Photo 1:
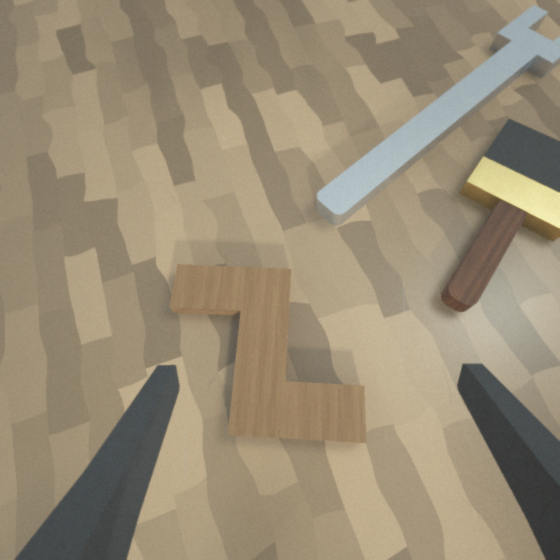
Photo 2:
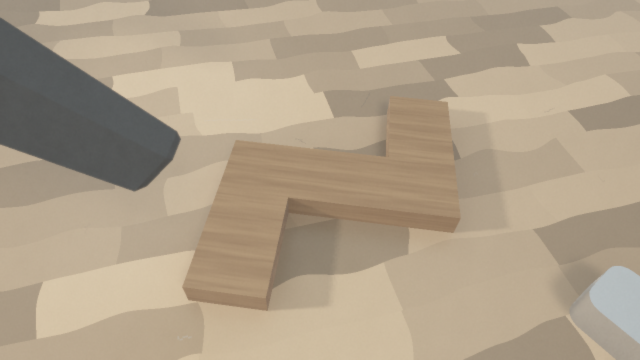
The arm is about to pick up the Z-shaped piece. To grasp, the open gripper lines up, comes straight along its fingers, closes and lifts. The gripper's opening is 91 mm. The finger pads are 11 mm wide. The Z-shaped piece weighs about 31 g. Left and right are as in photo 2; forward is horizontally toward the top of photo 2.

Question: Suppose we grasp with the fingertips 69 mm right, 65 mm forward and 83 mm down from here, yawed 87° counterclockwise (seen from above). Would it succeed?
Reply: Yes
